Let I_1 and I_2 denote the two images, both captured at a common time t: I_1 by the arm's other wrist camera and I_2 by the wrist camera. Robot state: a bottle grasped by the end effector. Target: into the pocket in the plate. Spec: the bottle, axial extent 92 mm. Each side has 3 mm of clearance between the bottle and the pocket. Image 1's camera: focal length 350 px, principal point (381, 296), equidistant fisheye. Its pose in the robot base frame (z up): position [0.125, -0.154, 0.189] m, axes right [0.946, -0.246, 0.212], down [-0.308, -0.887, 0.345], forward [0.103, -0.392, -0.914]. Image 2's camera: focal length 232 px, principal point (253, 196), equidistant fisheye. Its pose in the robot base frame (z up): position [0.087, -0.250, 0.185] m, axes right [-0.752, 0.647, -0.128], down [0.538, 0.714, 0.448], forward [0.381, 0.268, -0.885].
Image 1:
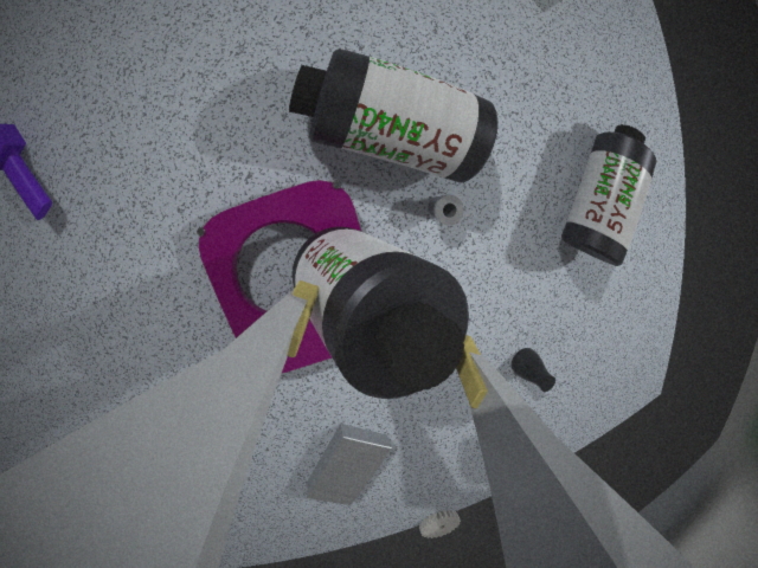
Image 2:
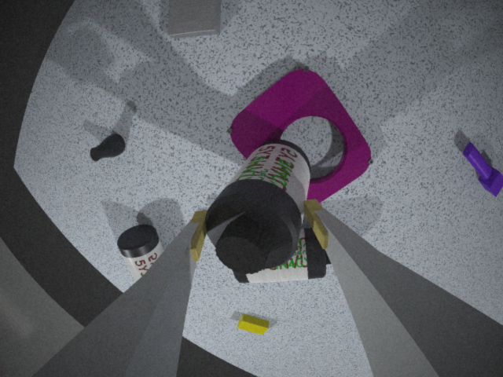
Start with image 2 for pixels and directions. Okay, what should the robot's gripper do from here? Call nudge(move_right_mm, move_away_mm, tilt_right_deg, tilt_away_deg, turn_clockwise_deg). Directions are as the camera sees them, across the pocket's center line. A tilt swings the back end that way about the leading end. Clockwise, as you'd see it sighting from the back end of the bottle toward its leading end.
nudge(26.5, -7.7, 10, -3, 0)
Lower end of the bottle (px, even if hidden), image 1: (337, 271)
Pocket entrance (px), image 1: (283, 273)
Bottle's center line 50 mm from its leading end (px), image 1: (373, 305)
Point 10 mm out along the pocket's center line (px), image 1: (282, 279)
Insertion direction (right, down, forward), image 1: [-0.21, -0.34, 0.91]
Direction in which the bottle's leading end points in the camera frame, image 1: [-0.39, -0.31, 0.87]
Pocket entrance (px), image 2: (312, 150)
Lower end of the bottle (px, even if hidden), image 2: (280, 168)
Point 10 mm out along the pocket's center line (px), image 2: (314, 154)
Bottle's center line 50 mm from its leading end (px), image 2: (263, 204)
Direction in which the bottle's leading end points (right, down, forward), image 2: [0.28, -0.51, 0.81]
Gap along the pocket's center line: 7.9 mm
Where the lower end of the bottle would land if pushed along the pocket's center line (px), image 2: (280, 164)
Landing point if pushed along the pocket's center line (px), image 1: (335, 267)
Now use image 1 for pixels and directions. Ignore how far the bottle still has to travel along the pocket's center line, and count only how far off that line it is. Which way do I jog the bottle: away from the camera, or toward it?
away
